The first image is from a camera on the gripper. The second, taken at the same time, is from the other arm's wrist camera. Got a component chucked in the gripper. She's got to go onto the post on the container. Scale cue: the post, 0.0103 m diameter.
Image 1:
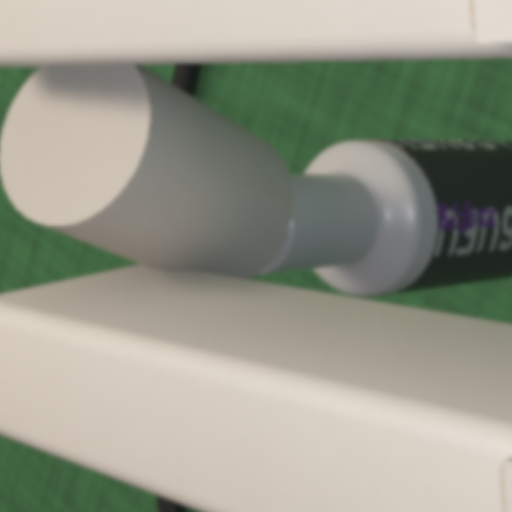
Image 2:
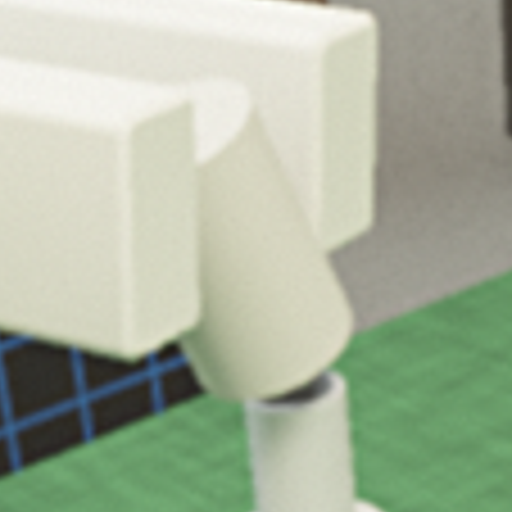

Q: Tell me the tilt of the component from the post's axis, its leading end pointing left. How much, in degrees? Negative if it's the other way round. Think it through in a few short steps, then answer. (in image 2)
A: Leading end at [276, 348]
10 mm back along its center line: [237, 269]
If it were straight, that would be at [266, 254]
The difference has a component of 30.6 px left
At about 10.24 px/mm, that's 30.6 / 10.24 = 3.0 mm
Its rear end leans asin(3.0 / 10) = 17° that way, so its leading end points right
=> -17
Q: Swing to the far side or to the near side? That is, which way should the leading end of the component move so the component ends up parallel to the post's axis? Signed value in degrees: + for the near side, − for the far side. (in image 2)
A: 9
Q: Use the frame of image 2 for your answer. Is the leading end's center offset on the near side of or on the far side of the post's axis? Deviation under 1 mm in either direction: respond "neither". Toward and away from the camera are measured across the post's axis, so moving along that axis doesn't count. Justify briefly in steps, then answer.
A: Image 2: leading end at [276, 348], post at [293, 387]
Image 1: leading end at [223, 209], post at [253, 224]
Let g be the gap along the axis, d the offset away from image 2's camera, and s the offset to the right in image 2
s ≈ -1.3 mm
In image 2 it looks 4.1 mm out along the axis: 0.9 g + 0.43 d = 4.1
In image 1 it looks -1.8 mm across the axis (down is positive): 0.89 d + 0.45 s = -1.8
Solving: g = 5.2 mm, d = -1.4 mm
=> near side
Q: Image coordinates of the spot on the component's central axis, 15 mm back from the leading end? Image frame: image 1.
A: [142, 168]
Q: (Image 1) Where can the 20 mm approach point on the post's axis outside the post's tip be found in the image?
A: [115, 233]
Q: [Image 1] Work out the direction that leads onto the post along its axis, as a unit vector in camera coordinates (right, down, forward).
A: [0.73, 0.09, 0.67]
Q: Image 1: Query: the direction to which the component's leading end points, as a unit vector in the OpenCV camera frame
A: [0.57, 0.39, 0.72]
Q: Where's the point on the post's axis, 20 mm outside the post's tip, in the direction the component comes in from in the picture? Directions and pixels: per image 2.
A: [274, 201]
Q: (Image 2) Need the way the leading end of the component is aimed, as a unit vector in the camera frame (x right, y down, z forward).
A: [0.40, 0.66, 0.63]
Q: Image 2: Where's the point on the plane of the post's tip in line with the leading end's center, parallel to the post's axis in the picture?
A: [281, 394]
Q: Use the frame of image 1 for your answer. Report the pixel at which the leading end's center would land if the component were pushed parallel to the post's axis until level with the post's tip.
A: [256, 207]
